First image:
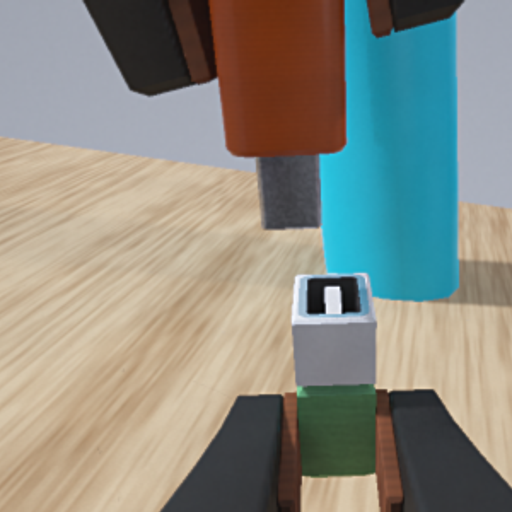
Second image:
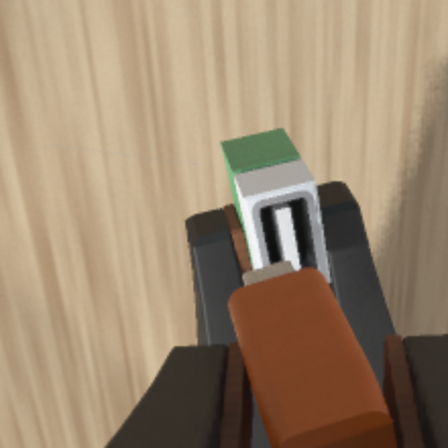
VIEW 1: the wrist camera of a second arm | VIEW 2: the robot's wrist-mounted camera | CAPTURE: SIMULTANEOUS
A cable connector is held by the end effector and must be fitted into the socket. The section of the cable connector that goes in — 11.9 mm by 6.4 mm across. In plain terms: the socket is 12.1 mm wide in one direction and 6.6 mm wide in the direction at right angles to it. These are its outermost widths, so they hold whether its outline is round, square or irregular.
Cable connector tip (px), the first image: (290, 214)
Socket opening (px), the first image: (332, 294)
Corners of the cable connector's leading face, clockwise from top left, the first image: (262, 201), (316, 199), (322, 228), (261, 231)
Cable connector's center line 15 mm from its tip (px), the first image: (280, 58)
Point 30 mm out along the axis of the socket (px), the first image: (323, 2)
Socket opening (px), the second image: (289, 243)
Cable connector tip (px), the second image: (276, 305)
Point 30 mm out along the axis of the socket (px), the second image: (345, 360)
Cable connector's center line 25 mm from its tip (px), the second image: (321, 420)
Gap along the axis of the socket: 10.6 mm
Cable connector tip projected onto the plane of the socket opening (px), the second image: (262, 268)
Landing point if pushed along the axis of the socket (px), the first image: (296, 304)
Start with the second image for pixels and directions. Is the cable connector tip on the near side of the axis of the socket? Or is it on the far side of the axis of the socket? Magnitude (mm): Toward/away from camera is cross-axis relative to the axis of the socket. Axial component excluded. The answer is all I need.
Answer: Far side, 1.8 mm
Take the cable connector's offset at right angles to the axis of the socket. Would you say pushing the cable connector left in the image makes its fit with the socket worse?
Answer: Yes
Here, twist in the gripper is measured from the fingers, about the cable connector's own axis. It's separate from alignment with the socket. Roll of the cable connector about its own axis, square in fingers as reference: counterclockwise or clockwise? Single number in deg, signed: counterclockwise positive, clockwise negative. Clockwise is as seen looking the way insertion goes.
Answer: +9.9
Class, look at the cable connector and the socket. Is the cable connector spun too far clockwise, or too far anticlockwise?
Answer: anticlockwise
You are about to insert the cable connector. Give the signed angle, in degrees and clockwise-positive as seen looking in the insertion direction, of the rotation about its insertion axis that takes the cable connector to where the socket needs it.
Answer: +3.3°
